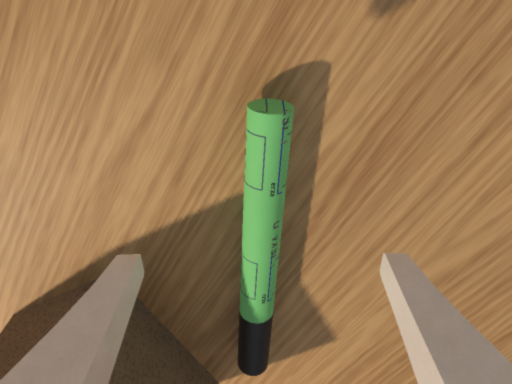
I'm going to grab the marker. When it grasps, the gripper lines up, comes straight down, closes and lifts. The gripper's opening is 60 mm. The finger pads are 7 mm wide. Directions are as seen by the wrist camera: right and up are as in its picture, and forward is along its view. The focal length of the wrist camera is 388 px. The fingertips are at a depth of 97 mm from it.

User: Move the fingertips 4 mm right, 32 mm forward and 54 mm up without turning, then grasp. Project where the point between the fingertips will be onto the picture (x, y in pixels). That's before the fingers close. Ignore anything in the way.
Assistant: (273, 83)

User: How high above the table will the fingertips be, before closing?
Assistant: 6 mm

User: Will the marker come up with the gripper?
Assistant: No.
